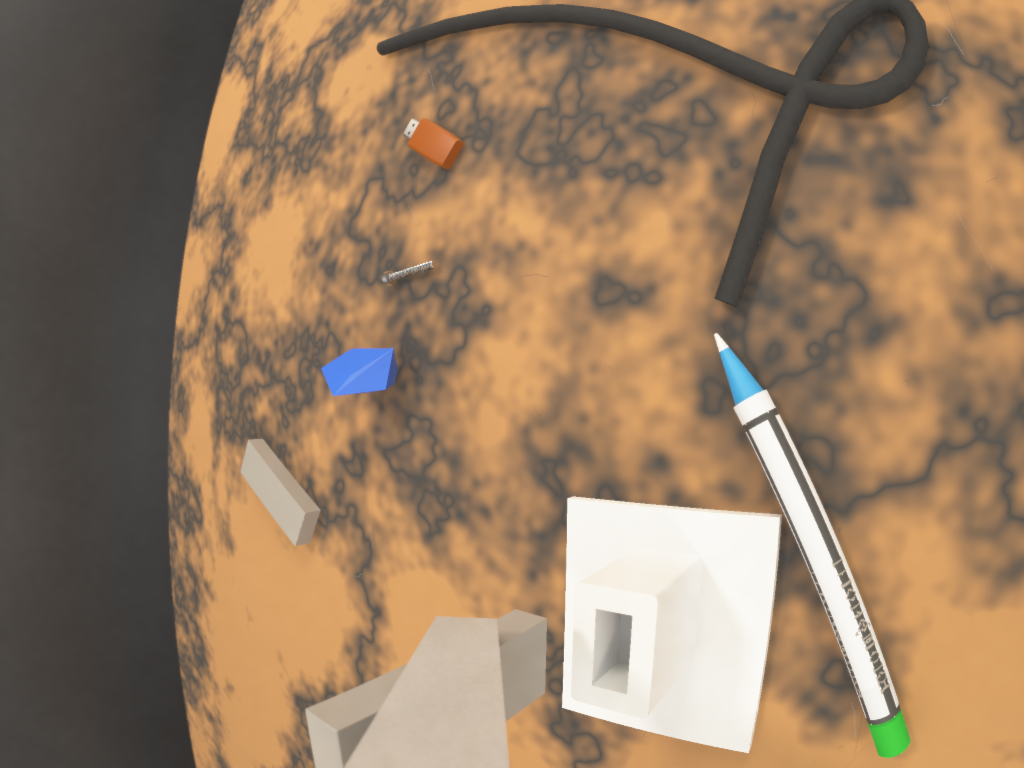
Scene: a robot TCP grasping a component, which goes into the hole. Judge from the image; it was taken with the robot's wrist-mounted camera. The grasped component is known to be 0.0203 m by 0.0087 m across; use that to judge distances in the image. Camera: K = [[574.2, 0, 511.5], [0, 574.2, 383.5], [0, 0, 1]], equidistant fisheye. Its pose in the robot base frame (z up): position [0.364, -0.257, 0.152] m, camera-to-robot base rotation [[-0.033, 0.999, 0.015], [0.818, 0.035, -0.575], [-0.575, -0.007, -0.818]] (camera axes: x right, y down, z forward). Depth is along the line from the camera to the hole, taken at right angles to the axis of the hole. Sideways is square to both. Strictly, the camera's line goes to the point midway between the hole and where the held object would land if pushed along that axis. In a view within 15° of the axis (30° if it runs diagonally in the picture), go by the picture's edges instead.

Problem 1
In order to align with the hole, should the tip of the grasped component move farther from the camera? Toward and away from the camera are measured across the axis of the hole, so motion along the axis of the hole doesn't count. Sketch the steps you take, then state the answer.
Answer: Leading end at (530, 651), hole at (611, 652)
Gap along the axis ≈ 8.8 mm
Pushed straight in, it lands at (550, 638)
Its miss has a component of 39.3 px farther from the camera
Scale that way ≈ 3.32 px/mm
Offset = 39.3 / 3.32 = 11.8 mm
Final answer: No
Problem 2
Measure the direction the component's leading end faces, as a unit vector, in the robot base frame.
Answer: [-0.02, 0.03, -1.00]
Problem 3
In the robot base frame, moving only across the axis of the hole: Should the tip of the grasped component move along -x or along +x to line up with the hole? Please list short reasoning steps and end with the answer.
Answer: Move down in the image ≈ 11.7 mm, along [0.67, 0.74, 0.00]
Move farther from the camera ≈ -11.8 mm, along [0.74, -0.67, 0.00]
x: 11.7 × 0.67 + -11.8 × 0.74 = -0.9 mm
Final answer: -x
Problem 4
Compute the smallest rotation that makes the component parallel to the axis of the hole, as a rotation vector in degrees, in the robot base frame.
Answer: [-1, -1, 0]
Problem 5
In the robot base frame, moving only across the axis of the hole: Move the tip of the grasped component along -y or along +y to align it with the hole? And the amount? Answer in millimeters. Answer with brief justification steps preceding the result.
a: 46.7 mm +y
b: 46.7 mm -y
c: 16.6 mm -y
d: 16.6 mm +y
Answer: Move down in the image ≈ 11.7 mm, along [0.67, 0.74, 0.00]
Move farther from the camera ≈ -11.8 mm, along [0.74, -0.67, 0.00]
y: 11.7 × 0.74 + -11.8 × -0.67 = 16.6 mm
Final answer: d
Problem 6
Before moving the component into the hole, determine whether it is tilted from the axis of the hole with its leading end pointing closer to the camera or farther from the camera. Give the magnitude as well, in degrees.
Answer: 2° closer
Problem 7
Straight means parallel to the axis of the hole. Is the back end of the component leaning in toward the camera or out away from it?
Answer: away
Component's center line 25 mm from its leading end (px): (460, 695)
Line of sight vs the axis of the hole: 35°
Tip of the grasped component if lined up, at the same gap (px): (594, 667)
